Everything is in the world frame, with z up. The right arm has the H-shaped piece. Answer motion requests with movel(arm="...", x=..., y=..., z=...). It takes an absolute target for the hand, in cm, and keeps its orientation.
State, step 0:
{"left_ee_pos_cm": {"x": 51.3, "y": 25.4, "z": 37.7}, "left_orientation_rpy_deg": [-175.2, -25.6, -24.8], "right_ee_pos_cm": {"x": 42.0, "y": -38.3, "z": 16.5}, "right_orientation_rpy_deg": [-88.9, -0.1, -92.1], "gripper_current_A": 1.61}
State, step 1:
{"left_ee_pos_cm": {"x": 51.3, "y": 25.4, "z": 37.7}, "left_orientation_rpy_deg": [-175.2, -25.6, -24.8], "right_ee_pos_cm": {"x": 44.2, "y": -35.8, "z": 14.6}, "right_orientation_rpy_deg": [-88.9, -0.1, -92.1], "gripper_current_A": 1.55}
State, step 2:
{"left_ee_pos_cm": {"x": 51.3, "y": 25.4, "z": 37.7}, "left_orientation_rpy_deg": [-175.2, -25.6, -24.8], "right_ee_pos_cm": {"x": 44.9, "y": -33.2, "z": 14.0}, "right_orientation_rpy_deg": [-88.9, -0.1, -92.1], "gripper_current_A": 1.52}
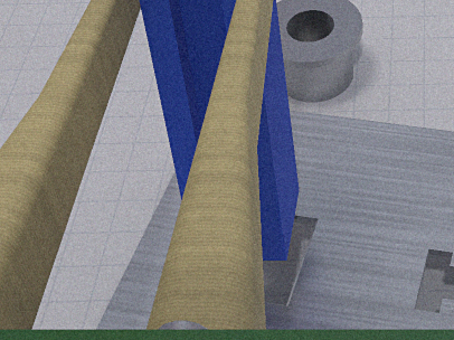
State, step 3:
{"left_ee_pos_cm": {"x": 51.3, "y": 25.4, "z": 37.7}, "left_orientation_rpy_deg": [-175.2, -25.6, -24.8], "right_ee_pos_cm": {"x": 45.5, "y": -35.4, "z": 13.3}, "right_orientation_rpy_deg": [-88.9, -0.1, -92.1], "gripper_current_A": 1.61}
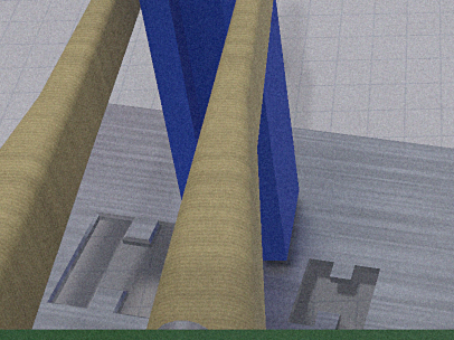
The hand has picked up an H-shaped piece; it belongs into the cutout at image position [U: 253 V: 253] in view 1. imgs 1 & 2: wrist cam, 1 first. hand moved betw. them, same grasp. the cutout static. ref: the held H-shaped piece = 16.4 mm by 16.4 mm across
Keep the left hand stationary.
movel(arm="left", x=51.3, y=25.4, z=37.7)

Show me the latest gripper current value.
1.61 A
